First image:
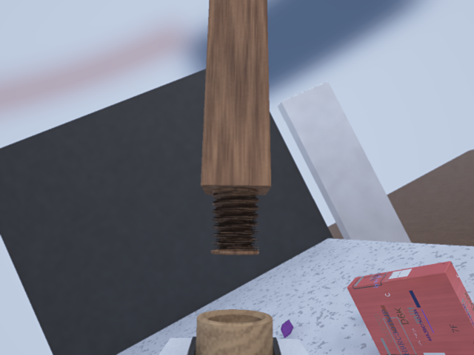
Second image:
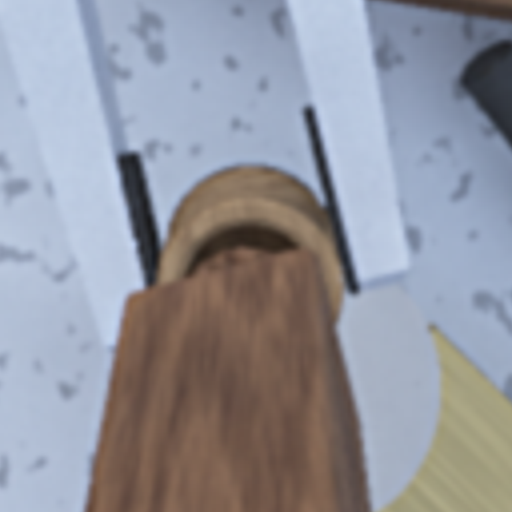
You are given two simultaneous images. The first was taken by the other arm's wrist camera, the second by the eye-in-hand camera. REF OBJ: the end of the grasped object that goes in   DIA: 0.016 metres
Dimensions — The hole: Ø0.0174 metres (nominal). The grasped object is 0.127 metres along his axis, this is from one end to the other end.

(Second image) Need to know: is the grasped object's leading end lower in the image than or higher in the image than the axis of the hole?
Higher
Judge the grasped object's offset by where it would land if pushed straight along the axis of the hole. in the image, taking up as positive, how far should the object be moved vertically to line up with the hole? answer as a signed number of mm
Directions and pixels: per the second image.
-3.0 mm
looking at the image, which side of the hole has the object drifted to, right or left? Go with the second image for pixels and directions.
left
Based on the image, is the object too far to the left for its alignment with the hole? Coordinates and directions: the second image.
Yes
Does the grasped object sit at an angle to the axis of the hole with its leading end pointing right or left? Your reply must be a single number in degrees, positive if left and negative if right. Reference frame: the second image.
0
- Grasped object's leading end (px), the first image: [235, 254]
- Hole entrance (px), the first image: [234, 316]
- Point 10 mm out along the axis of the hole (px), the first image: [235, 283]
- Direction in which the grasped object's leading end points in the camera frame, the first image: [-0.01, 0.98, -0.19]
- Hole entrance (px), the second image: [249, 293]
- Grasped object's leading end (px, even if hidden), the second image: [243, 312]
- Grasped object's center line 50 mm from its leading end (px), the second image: [240, 466]
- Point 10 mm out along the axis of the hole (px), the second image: [249, 315]
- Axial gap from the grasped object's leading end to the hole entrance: 19.3 mm
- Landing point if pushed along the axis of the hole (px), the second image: [244, 270]
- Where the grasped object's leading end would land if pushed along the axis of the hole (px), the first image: [234, 318]
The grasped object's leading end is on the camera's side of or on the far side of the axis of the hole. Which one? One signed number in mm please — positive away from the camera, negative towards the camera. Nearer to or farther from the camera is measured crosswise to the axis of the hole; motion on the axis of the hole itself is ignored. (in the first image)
-3.1
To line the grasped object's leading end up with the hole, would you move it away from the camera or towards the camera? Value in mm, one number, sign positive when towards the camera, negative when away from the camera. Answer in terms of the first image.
-3.1
